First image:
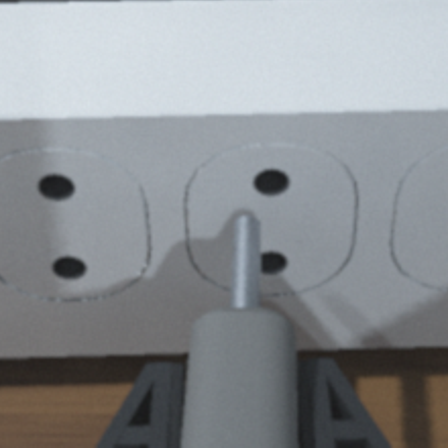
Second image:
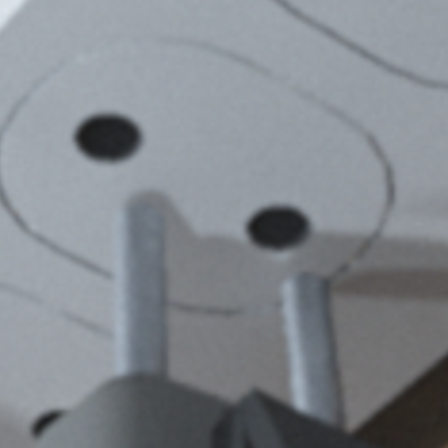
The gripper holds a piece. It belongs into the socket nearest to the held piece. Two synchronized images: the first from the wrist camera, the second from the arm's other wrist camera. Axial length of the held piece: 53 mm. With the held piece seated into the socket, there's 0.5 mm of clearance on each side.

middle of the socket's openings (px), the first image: (271, 224)
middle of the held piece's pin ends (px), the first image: (248, 256)
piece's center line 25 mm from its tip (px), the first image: (243, 405)
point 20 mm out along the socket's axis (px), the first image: (278, 327)
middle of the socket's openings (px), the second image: (195, 184)
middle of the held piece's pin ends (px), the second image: (224, 250)
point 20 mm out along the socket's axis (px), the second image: (193, 379)
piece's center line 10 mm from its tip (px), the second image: (231, 351)
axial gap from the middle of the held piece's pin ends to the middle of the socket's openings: 1.4 mm
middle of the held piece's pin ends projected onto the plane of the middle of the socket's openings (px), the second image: (223, 238)
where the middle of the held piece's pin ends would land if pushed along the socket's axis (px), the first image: (248, 250)
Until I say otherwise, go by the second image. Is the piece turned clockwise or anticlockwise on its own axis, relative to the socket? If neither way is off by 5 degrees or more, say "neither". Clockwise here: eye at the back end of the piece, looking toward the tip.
neither
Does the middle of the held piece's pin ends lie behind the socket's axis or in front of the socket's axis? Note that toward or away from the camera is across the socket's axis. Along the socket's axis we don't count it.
behind
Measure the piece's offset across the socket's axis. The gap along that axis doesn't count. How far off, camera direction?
6.9 mm too far from the camera.
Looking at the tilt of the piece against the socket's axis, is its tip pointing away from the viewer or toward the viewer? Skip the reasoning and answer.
toward
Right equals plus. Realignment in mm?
-2.6 mm
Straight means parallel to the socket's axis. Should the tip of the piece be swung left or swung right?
It should be swung right.
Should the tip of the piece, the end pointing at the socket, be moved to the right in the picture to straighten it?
Yes
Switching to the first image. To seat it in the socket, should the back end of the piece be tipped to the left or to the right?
right
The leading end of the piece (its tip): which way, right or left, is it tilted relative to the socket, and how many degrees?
Right, 3.4°
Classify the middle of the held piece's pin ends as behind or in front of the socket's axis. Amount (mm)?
behind, 6.1 mm
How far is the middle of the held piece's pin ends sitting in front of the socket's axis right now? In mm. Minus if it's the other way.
-6.1
